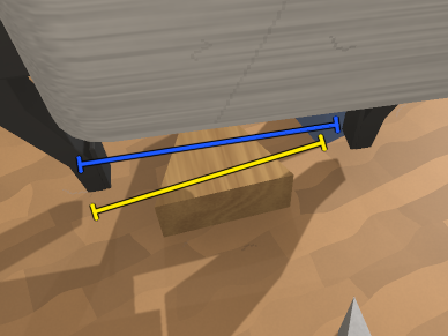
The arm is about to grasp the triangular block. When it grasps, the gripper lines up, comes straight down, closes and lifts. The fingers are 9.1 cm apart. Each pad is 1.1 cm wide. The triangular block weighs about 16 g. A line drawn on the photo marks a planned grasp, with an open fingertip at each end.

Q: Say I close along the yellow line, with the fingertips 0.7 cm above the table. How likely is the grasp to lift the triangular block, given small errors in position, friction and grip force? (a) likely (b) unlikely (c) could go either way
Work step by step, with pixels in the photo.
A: Open fingertips: [94, 211] and [322, 142]
Way in: clear.
The fingers overlap it by 1.4 cm from their tips.
Width at the pads: 3.7 cm
Once gripped, the pads press on it about 25° from head-on.
Weight: about 16 g
Center of mass: [215, 168], 0.1 cm horizontally from the middle of where it's gripped
The pads can hold that.
Answer: a
